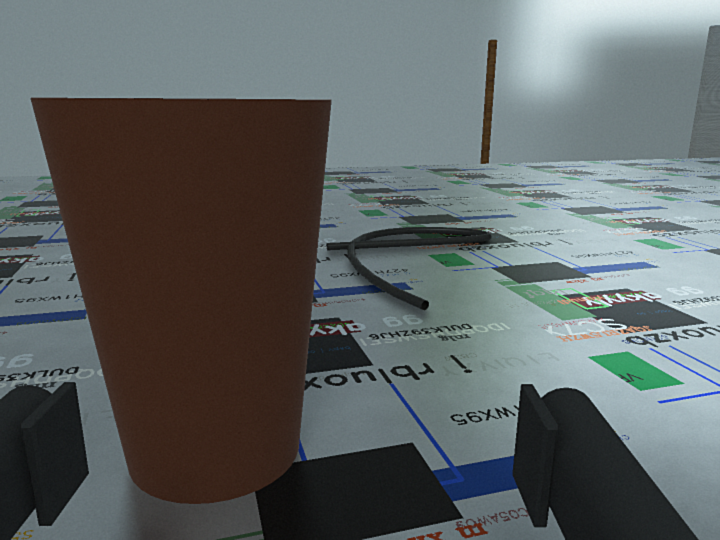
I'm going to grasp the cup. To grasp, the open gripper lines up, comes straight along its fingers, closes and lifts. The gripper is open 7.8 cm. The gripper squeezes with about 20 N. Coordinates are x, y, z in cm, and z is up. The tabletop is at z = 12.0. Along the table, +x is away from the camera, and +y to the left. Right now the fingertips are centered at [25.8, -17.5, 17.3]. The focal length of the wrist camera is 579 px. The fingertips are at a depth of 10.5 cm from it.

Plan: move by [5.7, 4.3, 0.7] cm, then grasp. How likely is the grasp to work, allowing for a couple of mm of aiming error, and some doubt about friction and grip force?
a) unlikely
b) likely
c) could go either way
c
